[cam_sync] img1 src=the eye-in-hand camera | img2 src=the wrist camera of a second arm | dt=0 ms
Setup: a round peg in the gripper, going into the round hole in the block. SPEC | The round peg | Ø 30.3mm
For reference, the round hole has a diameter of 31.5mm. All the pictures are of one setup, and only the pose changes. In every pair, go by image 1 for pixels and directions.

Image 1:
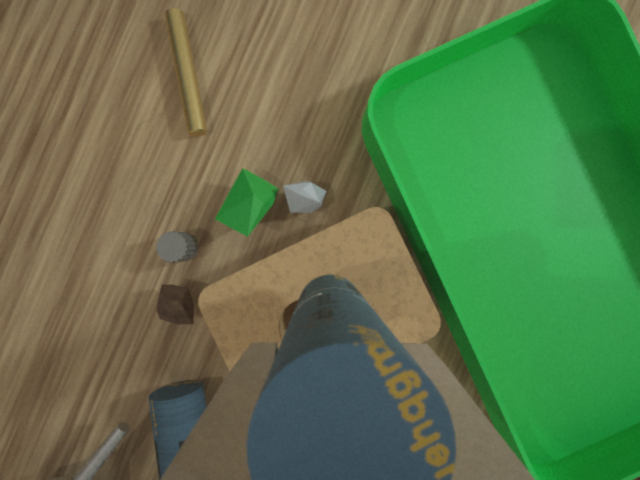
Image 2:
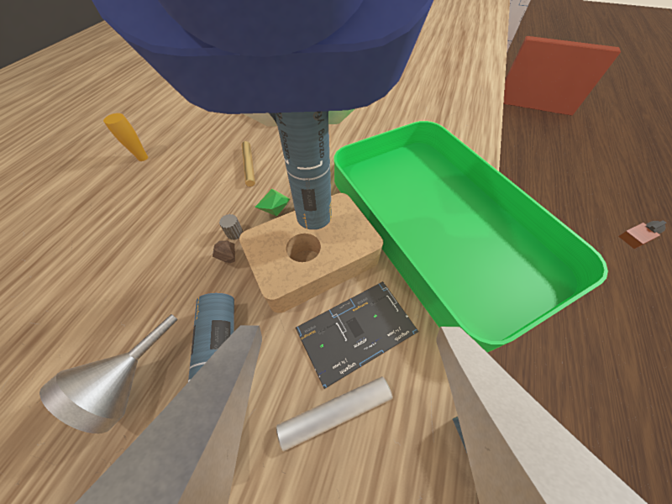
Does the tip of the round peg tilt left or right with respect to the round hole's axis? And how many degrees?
0 degrees
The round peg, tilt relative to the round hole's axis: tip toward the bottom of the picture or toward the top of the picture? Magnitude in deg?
0 degrees
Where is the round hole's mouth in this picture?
(307, 326)
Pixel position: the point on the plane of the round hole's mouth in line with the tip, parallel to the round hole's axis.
(328, 298)
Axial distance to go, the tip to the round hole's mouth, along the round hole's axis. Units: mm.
24.9 mm

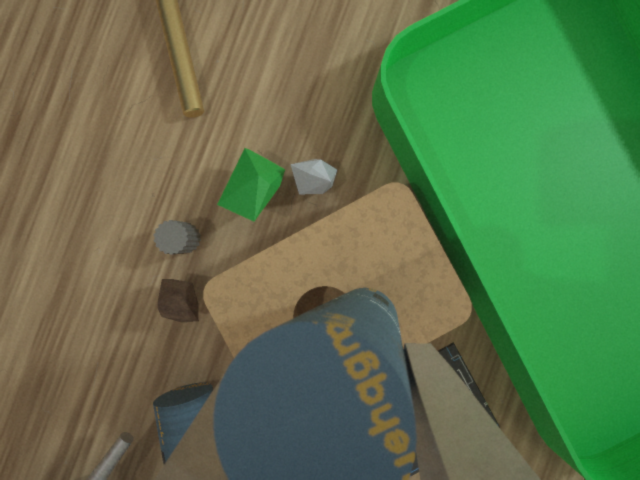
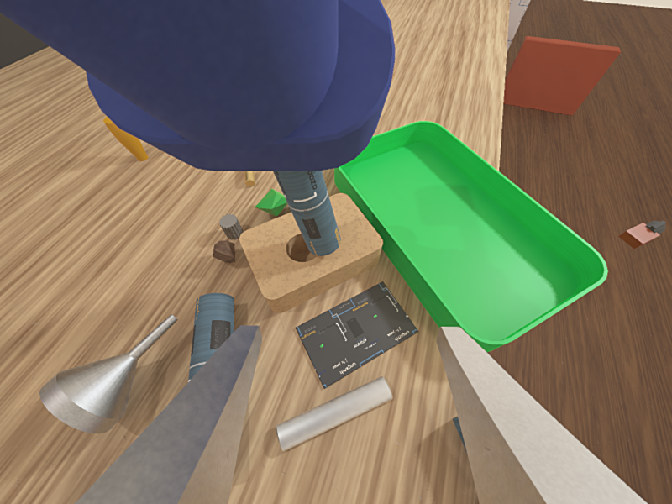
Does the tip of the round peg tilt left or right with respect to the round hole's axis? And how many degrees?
Right, 10 degrees
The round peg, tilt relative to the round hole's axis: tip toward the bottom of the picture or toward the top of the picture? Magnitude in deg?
Down, 4 degrees
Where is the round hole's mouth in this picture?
(324, 318)
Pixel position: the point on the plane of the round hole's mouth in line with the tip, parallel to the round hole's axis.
(363, 316)
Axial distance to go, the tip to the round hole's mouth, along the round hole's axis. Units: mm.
7.4 mm

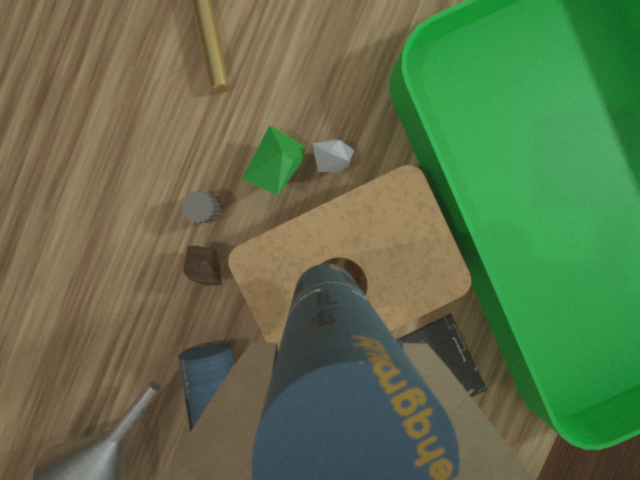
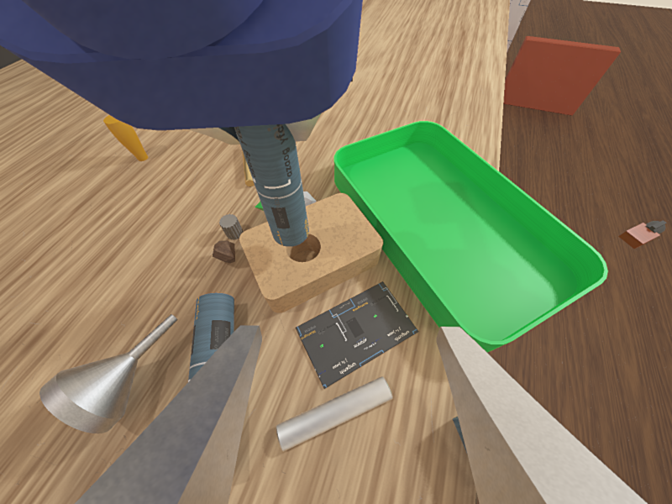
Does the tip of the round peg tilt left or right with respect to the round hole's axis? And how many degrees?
0 degrees
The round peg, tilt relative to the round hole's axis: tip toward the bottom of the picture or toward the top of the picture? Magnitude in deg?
0 degrees
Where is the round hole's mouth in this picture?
(338, 286)
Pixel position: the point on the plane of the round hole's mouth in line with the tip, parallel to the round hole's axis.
(324, 286)
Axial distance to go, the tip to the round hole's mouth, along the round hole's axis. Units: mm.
24.2 mm

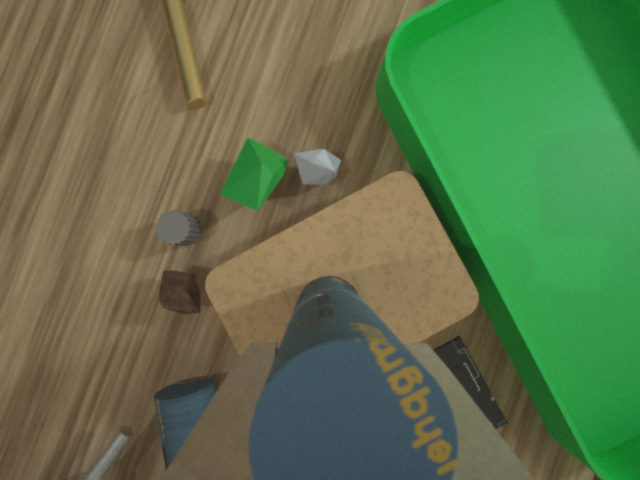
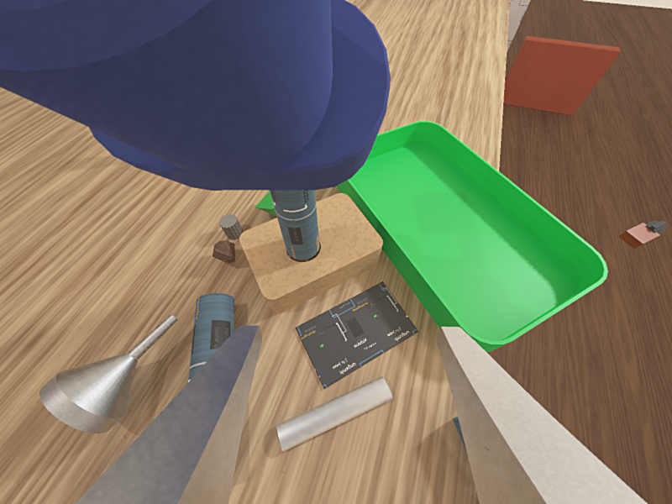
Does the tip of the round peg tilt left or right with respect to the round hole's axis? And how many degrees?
Left, 1 degree
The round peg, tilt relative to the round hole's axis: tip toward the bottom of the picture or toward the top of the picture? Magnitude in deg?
0 degrees
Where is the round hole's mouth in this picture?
(329, 308)
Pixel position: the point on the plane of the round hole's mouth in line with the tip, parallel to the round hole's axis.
(328, 307)
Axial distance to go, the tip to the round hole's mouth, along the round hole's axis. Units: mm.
2.3 mm
